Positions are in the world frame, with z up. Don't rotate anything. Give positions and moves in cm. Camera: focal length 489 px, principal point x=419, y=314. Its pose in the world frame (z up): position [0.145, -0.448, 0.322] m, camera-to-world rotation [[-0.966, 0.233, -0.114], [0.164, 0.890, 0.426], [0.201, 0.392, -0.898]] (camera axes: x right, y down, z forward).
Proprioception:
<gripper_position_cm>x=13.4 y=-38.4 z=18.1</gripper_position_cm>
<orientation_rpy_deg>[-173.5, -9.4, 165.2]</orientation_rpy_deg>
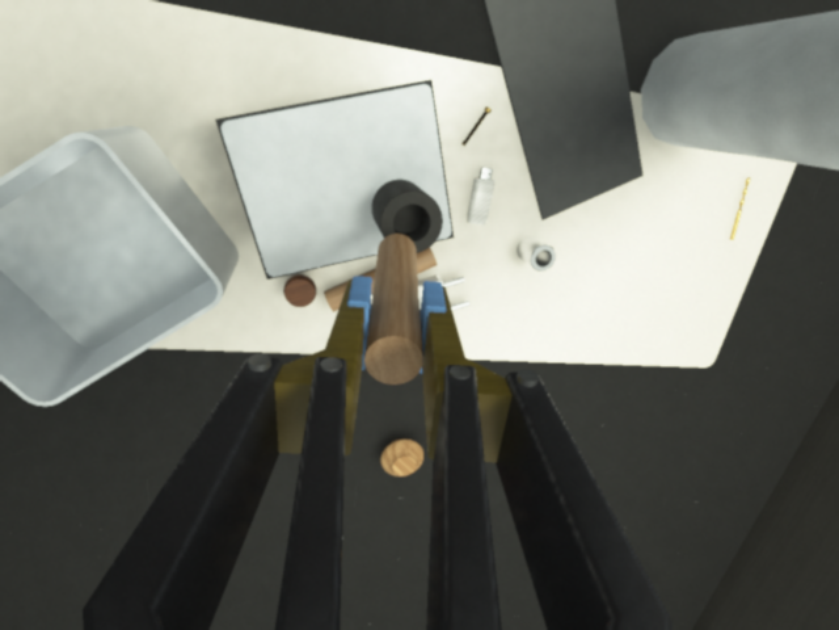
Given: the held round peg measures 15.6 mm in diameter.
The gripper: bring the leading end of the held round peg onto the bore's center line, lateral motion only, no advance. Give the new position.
x=12.4 y=-39.2 z=18.1
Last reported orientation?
[-173.5, -9.4, 165.2]
